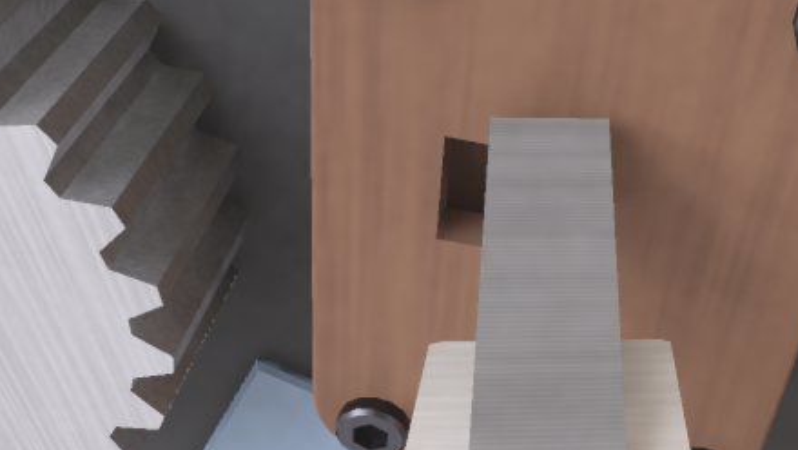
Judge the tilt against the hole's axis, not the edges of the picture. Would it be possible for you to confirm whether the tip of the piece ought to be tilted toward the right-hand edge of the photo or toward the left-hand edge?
It ought to be tilted toward the right-hand edge.

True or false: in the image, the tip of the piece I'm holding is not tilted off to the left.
False

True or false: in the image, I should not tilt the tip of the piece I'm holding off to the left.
True

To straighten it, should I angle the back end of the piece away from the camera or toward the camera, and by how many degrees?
Toward the camera, 4 degrees

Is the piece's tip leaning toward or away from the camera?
It's leaning toward the camera.

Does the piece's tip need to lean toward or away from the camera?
It needs to lean away from the camera.

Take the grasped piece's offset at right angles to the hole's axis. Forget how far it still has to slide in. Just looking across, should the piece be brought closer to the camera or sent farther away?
farther away

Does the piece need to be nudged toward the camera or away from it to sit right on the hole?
Away from it

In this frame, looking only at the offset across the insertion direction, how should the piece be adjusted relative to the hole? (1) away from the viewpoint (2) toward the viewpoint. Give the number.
1

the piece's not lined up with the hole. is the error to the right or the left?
to the right

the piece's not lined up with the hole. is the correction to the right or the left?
to the left

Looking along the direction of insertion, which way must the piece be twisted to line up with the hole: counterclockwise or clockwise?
clockwise

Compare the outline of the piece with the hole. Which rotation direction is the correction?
Clockwise
